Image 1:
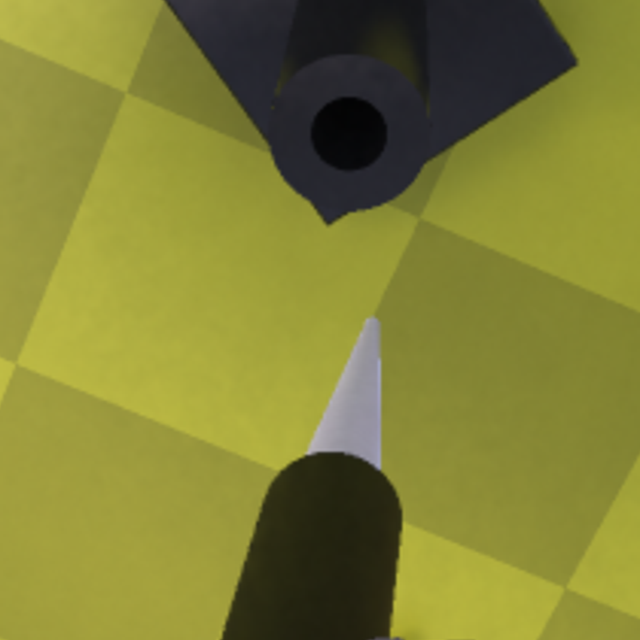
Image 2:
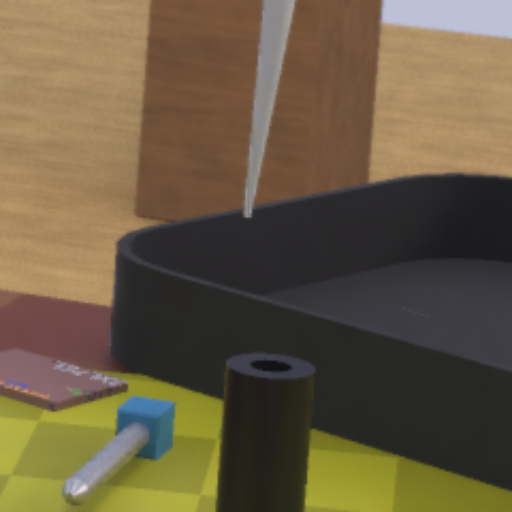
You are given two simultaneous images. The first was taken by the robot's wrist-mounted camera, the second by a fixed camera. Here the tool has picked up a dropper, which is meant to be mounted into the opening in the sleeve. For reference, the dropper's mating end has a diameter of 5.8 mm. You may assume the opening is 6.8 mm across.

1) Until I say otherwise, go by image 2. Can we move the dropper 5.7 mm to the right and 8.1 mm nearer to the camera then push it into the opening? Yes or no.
No. Tilt the dropper's tail end 4° to the left and 5° further from the camera, pivoting on its tip. Then make that move, and push it straight in.
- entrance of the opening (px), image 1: [349, 134]
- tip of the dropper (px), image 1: [372, 324]
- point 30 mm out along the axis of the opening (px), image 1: [337, 242]
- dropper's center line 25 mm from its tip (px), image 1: [353, 416]
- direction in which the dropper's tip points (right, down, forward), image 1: [0.09, -0.29, 0.95]
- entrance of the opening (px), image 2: [270, 365]
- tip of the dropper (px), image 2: [246, 216]
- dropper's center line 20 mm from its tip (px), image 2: [264, 97]
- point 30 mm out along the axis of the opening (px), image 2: [285, 181]
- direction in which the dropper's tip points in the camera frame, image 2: [-0.14, 0.98, 0.17]
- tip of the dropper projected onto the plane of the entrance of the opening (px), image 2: [236, 349]
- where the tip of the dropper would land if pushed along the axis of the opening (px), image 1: [376, 237]

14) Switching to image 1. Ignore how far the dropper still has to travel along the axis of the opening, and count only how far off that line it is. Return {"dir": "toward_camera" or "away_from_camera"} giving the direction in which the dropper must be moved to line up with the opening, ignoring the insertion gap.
{"dir": "toward_camera"}
